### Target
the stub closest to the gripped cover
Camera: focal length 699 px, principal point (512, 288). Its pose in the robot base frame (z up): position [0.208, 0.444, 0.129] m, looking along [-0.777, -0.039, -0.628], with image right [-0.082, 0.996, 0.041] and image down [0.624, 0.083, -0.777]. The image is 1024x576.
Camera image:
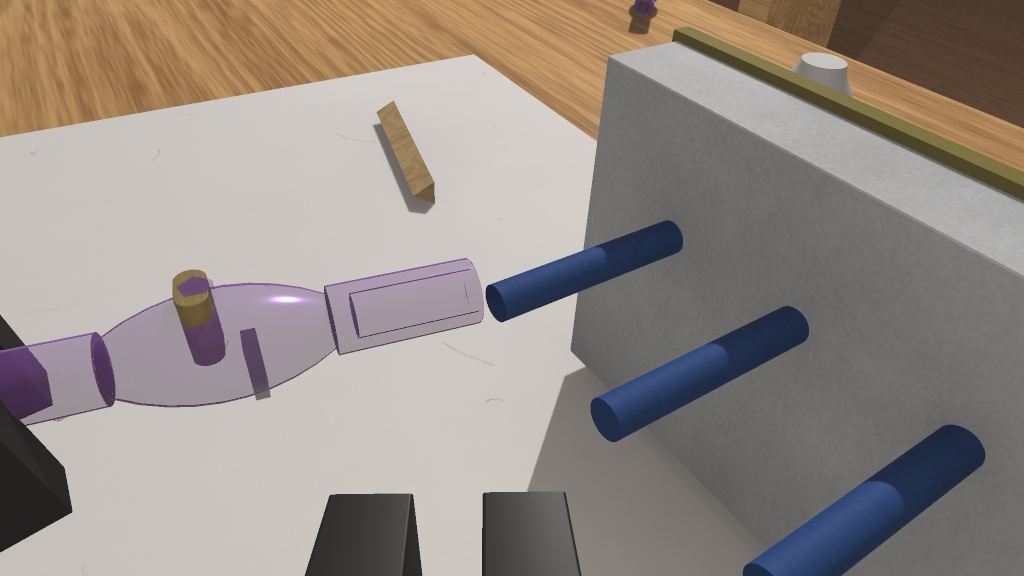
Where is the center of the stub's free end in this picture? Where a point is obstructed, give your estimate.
(495, 303)
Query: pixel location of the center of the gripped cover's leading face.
(473, 290)
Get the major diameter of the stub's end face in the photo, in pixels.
40 px
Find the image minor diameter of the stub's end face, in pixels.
16 px
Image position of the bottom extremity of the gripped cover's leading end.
(480, 322)
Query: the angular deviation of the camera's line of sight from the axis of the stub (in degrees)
65°
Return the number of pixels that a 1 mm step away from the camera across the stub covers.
2.5
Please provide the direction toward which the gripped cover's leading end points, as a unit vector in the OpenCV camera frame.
[0.93, -0.20, 0.31]
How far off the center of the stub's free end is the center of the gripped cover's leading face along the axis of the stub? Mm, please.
3.1 mm
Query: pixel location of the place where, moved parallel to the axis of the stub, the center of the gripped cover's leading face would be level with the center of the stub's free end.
(490, 284)
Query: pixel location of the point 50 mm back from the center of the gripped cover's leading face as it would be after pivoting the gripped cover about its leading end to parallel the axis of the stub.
(137, 412)
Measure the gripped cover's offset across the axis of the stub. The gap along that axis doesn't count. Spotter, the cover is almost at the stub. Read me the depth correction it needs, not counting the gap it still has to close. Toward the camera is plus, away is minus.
-0.6 mm
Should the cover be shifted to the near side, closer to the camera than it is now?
No
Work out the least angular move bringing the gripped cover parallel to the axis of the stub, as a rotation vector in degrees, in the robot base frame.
[0, 0, 11]
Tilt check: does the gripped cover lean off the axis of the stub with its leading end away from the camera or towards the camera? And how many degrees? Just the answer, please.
Towards, 8°
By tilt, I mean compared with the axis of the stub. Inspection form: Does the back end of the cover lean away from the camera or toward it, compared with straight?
The back end leans 8° away from the camera.
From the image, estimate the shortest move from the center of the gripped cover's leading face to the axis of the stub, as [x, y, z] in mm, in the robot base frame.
[1.5, 1.1, -2.8]
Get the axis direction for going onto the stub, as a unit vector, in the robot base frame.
[-0.61, 0.79, 0.00]
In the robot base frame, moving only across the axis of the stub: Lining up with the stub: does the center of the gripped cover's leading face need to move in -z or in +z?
-z
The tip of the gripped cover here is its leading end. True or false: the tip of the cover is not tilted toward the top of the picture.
True
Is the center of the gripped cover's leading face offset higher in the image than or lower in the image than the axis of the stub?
Higher
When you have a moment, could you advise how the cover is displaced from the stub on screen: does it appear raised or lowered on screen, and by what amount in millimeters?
Raised, 3.3 mm
